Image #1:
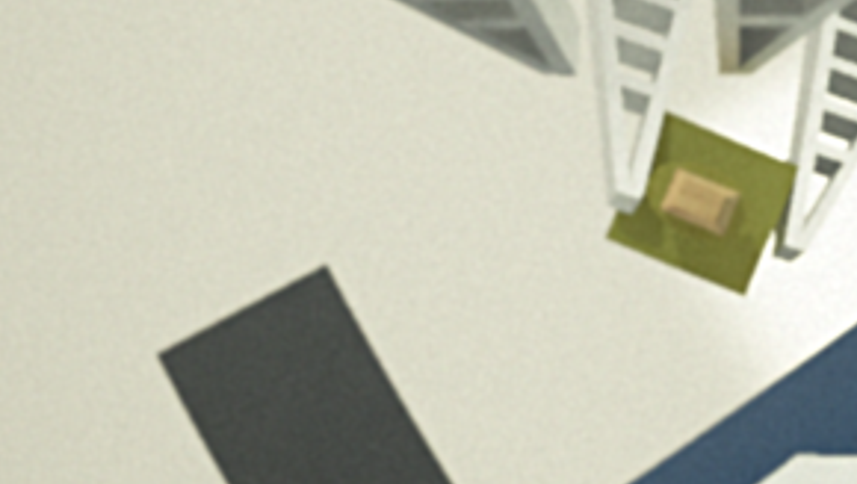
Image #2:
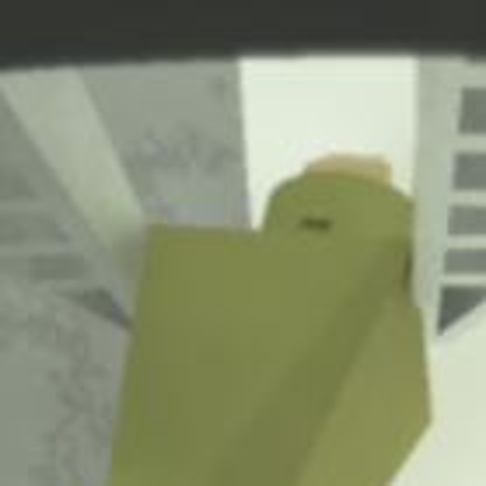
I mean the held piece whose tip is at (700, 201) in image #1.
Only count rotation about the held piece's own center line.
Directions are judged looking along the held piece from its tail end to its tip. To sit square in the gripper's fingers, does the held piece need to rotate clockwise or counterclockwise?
clockwise
